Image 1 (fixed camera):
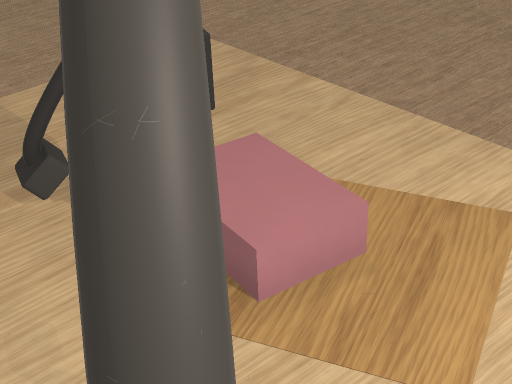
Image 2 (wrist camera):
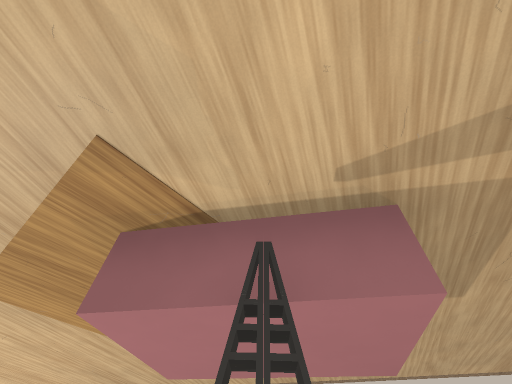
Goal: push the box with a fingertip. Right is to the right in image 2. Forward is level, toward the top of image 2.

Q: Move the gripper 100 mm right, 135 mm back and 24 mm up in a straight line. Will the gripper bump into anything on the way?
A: Yes
